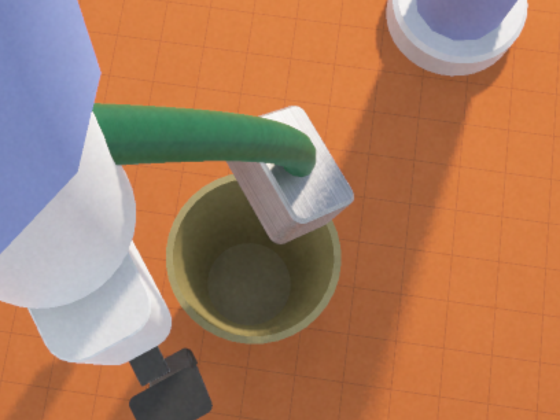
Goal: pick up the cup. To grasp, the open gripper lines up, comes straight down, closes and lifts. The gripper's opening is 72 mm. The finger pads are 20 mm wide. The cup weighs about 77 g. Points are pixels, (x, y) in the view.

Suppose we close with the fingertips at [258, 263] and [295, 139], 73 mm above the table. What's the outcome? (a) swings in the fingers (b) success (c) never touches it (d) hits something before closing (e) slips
b
